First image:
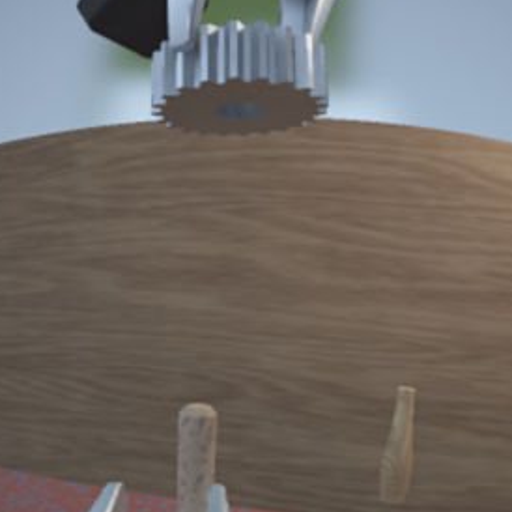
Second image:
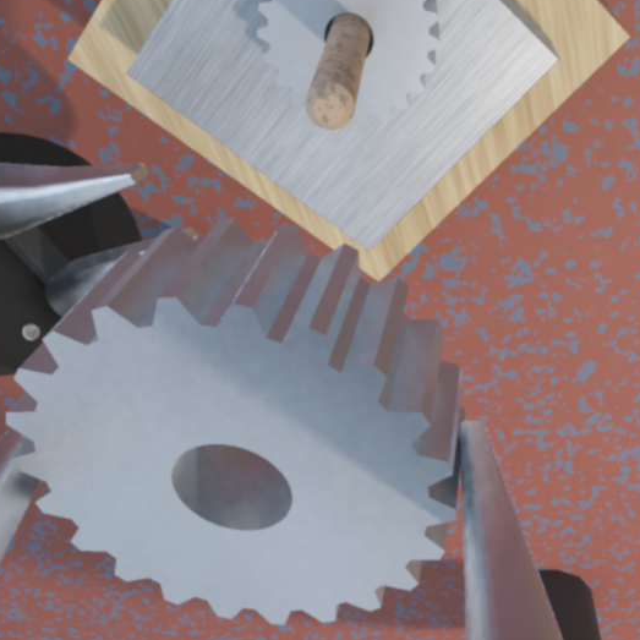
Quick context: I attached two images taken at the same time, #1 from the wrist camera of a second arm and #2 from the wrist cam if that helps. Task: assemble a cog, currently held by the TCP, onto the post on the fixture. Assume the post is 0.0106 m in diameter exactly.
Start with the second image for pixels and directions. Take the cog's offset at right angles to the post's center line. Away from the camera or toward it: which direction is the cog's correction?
Toward the camera.
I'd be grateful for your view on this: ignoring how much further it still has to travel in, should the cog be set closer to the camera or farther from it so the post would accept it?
closer
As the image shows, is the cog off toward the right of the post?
Yes
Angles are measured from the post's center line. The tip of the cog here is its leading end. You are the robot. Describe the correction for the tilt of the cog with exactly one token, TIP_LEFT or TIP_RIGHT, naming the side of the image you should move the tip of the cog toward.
TIP_LEFT
